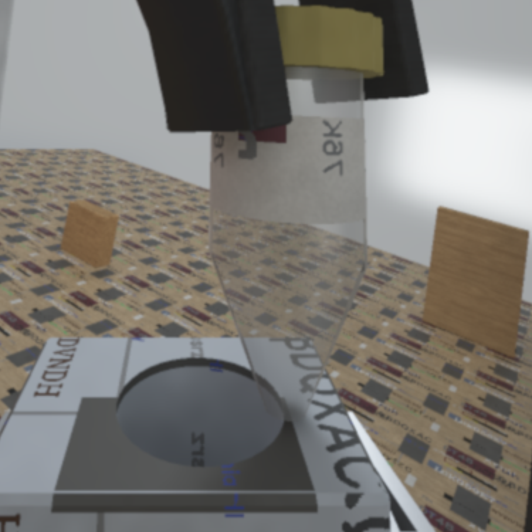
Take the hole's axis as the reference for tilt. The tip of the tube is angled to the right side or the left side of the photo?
It is angled to the left side.

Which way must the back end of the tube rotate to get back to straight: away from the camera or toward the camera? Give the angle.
Toward the camera, 4.6°

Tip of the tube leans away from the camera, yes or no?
No

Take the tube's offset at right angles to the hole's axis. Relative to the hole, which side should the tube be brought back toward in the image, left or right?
Left

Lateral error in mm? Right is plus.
15 mm

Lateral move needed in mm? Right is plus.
-15 mm

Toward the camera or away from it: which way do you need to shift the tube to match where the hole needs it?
Away

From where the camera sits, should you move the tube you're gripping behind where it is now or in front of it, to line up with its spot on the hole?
Behind
